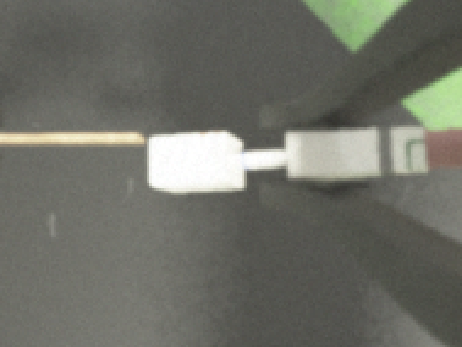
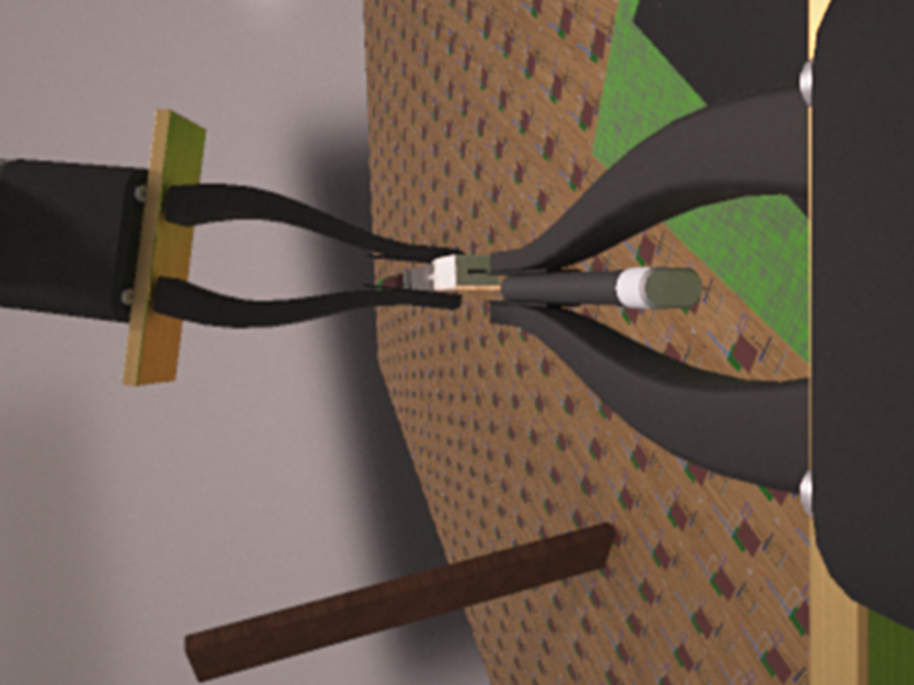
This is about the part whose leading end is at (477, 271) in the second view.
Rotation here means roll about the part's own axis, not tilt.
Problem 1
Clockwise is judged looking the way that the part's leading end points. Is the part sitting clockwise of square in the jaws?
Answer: Yes

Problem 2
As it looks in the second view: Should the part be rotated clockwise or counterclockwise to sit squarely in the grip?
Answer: Clockwise

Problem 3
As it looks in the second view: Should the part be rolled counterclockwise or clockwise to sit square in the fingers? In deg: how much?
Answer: Clockwise, 7.7°
